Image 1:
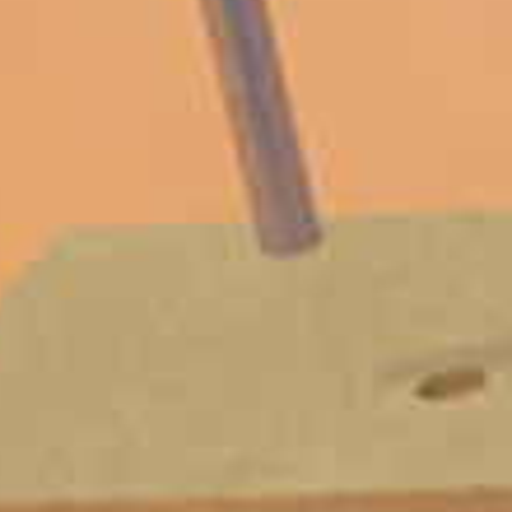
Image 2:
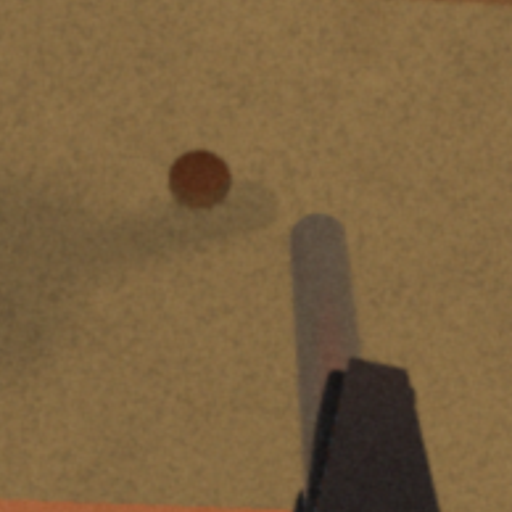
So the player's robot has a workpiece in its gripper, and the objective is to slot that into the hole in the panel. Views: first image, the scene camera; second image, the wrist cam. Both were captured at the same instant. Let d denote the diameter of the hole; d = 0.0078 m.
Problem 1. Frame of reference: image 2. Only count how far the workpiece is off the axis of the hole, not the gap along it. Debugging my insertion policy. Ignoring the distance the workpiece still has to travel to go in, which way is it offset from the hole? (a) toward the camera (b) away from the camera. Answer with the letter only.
b

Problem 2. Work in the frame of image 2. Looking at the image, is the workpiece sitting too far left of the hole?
No
